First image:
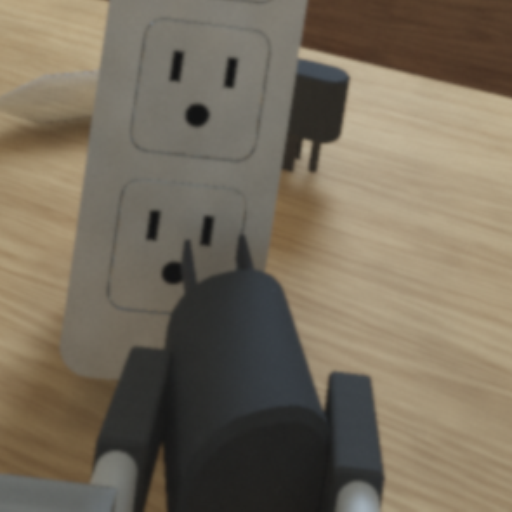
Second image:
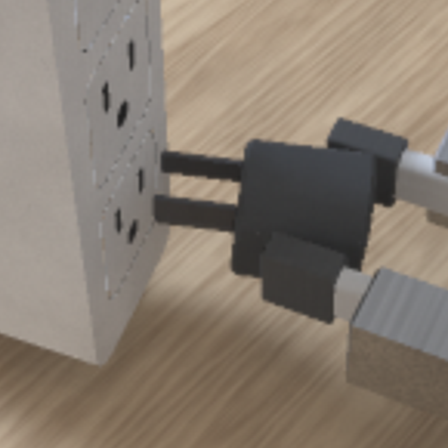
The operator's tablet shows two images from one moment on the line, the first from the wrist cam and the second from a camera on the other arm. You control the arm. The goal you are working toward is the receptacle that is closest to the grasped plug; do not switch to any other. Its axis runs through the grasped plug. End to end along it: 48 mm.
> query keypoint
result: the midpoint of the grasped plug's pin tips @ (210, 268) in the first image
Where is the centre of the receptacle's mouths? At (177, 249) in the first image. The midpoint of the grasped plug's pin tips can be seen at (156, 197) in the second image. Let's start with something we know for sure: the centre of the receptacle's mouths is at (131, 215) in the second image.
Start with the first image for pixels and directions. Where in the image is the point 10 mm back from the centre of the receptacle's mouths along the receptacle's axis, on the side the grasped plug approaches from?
(170, 280)
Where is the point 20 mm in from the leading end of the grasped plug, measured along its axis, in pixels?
(224, 347)
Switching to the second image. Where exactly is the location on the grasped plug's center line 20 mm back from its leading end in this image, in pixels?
(244, 208)
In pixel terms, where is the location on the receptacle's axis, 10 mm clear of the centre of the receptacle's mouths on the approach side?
(172, 227)
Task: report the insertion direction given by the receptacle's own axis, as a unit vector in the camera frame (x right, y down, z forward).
[-0.92, -0.30, 0.26]
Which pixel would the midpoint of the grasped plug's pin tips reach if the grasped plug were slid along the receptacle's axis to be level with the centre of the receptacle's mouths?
(146, 194)
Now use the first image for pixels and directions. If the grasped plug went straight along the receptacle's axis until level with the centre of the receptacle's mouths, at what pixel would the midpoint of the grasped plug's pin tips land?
(211, 260)
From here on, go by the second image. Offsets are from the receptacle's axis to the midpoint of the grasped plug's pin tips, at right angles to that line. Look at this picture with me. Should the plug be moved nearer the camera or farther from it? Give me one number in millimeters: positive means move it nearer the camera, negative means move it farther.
+6.6 mm
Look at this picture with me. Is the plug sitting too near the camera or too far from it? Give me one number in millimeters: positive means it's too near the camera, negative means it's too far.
-6.6 mm
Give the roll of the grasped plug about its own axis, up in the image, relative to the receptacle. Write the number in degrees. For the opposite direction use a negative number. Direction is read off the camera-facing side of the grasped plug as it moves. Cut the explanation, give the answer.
-1
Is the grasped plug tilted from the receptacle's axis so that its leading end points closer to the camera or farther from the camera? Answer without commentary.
Closer
